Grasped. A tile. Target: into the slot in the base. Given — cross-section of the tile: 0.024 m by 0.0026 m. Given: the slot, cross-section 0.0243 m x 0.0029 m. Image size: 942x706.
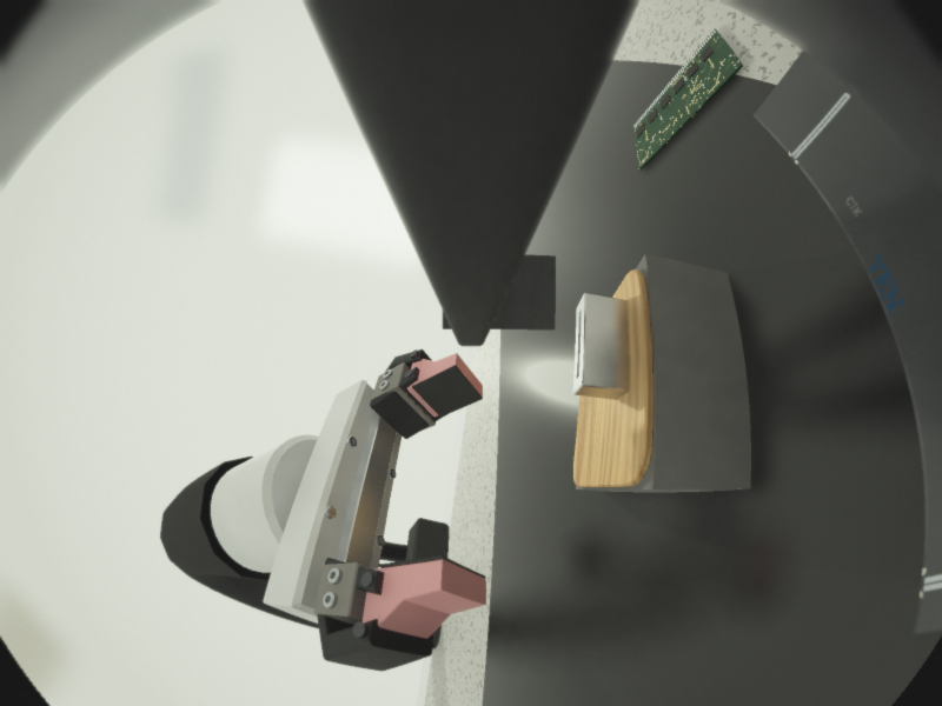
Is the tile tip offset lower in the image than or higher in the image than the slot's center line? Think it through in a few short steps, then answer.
Tip at [554, 292], slot at [579, 342]
Gap along the axis ≈ 10.6 mm
Pushed straight in, it lands at [586, 297]
Its miss has a component of 45.4 px up in the image
Scale that way ≈ 3.03 px/mm
Offset = 45.4 / 3.03 = 15.0 mm
Answer: Higher
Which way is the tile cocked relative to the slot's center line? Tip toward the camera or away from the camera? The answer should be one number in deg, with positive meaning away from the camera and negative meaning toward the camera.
+6
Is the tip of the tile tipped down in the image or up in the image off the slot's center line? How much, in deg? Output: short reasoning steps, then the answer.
Tip at [554, 292]
10 mm back along its center line: [524, 292]
If it were straight, that would be at [524, 288]
The difference has a component of 3.9 px down in the image
At about 3.08 px/mm, that's 3.9 / 3.08 = 1.3 mm
Its rear end leans asin(1.3 / 10) = 7° that way, so its tip points up in the image
Answer: Up, 7°
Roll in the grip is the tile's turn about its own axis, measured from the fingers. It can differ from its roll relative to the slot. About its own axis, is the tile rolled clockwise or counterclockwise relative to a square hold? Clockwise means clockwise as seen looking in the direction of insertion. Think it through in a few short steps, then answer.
Across its tip, its midline runs from [554, 329] to [555, 256]
Square in the fingers, that would run from [559, 326] to [550, 263]
So it's rolled about 31° clockwise
Answer: Clockwise
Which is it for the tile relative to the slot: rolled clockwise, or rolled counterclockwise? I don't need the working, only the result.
Clockwise
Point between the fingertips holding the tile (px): [470, 301]
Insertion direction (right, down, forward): [0.99, 0.14, -0.08]
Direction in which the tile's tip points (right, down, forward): [1.00, 0.00, 0.00]
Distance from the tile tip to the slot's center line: 15.0 mm
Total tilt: 9°
